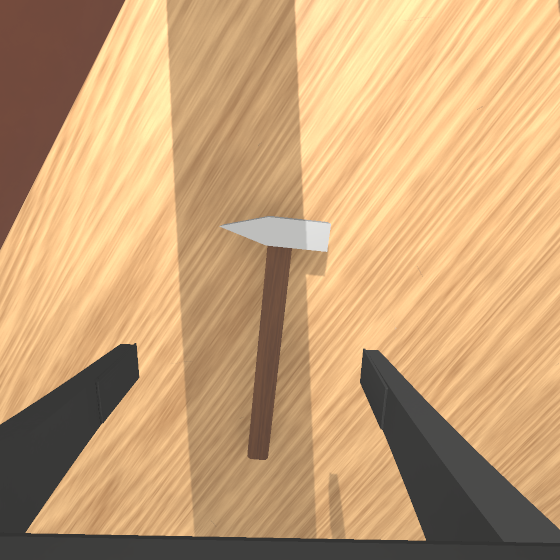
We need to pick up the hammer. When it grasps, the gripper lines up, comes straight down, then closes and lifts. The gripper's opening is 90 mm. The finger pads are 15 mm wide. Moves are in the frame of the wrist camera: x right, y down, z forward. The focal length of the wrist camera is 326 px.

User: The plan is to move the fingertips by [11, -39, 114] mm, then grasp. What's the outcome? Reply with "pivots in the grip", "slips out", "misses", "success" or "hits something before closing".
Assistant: misses

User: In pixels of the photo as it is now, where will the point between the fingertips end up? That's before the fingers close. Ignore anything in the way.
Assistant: [278, 272]

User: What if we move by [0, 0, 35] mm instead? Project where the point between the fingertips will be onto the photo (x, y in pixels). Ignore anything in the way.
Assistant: [256, 345]

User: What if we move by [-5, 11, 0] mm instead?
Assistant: [237, 390]
